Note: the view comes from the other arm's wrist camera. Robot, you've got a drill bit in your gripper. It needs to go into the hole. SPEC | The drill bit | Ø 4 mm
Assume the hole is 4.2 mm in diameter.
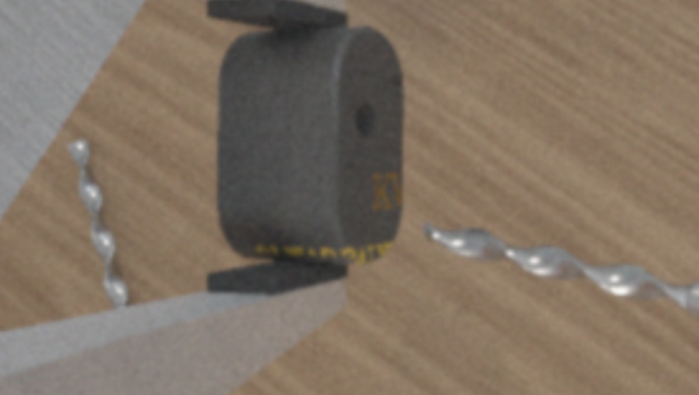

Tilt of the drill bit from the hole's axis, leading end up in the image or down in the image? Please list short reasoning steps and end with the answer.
Leading end at (428, 232)
30 mm back along its center line: (658, 288)
If it were straight, that would be at (660, 239)
The difference has a component of 49.1 px down in the image
At about 8.81 px/mm, that's 49.1 / 8.81 = 5.6 mm
Its back end leans asin(5.6 / 30) = 11° that way, so its leading end points up in the image
Final answer: Up

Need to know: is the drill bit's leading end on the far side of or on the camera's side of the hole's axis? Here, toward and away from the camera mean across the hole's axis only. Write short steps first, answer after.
Leading end at (428, 232), hole at (365, 120)
Gap along the axis ≈ 7.5 mm
Pushed straight in, it lands at (375, 230)
Its miss has a component of 12.2 px away from the camera
Scale that way ≈ 4.62 px/mm
Offset = 12.2 / 4.62 = 2.6 mm
Final answer: Far side
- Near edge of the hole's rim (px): (355, 119)
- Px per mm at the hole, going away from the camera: 4.7
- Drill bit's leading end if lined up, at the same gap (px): (418, 119)
